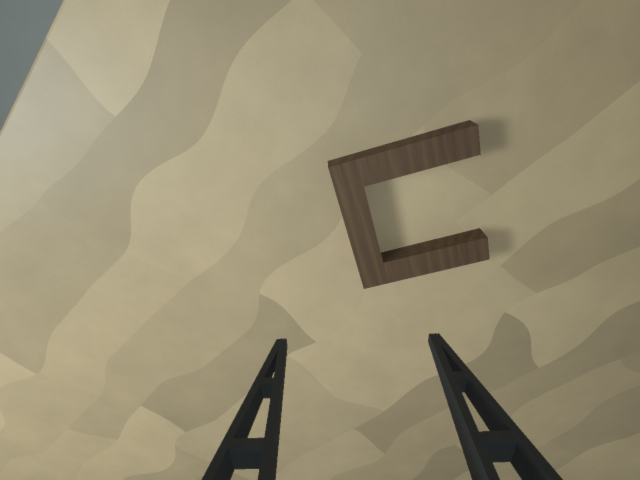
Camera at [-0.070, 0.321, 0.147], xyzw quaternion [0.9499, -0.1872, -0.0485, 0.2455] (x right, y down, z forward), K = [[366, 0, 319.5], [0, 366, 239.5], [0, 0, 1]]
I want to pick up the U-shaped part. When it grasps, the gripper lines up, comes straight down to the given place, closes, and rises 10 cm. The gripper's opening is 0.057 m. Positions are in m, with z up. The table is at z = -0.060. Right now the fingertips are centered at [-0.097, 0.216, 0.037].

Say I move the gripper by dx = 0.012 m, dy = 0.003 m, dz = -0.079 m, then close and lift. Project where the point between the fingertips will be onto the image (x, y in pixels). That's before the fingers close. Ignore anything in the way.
[363, 232]

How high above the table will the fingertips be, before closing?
0.018 m

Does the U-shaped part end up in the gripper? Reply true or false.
false

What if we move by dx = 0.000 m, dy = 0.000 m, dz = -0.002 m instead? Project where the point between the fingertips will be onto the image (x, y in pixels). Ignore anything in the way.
[357, 337]

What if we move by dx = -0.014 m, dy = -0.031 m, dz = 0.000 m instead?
[351, 396]
